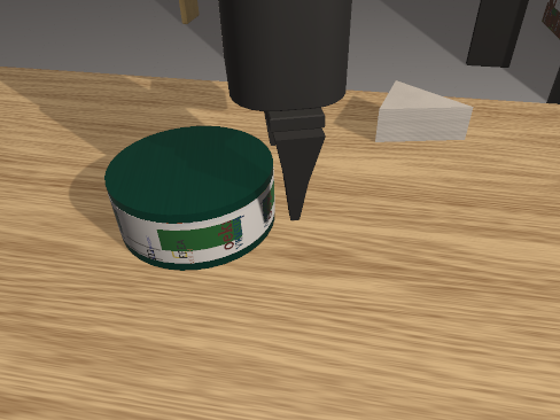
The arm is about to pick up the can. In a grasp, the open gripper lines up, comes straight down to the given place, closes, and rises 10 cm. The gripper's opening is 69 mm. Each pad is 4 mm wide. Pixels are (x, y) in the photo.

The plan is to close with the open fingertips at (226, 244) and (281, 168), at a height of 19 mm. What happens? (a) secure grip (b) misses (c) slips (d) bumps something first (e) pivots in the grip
c
